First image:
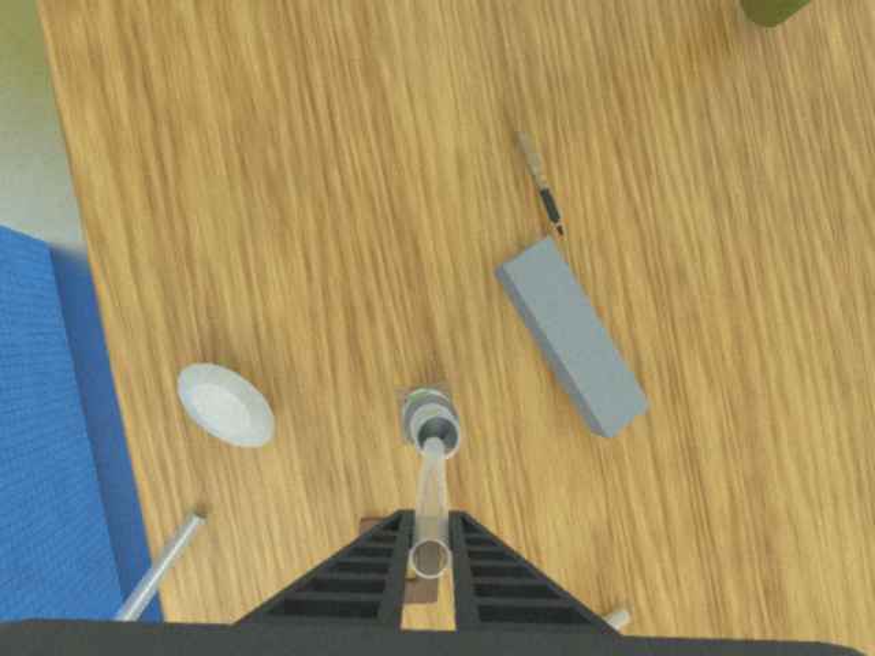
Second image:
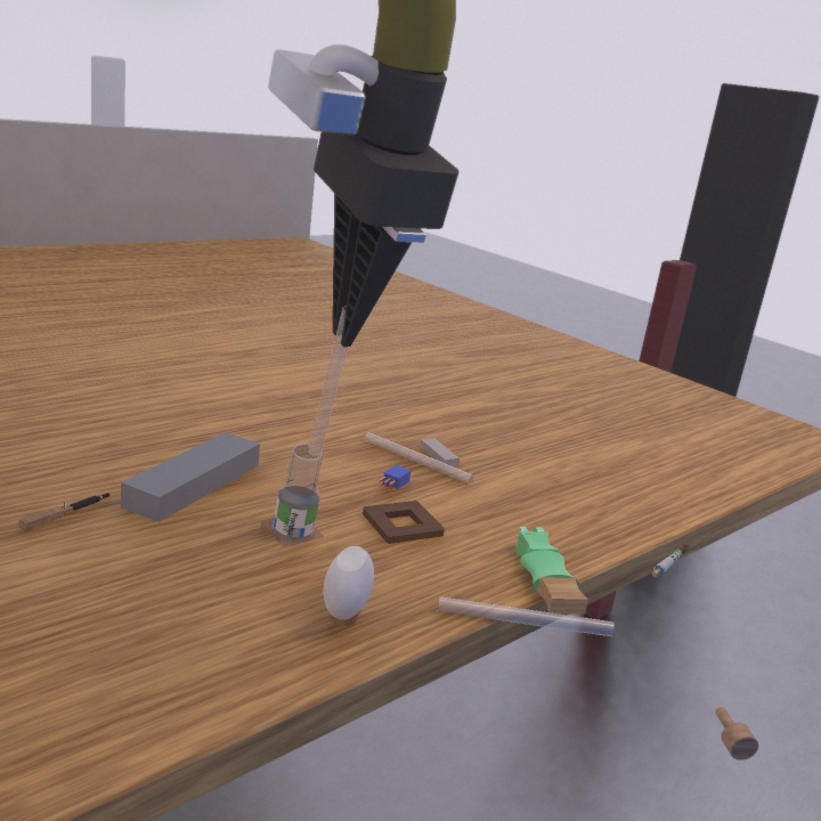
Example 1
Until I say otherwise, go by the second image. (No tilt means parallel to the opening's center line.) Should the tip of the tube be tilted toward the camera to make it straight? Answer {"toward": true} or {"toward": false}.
{"toward": true}
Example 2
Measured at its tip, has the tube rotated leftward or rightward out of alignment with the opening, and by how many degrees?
Leftward, 2.5°
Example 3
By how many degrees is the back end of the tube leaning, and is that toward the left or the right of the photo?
2.5°, toward the right.
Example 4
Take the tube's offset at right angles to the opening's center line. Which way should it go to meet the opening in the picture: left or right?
Left
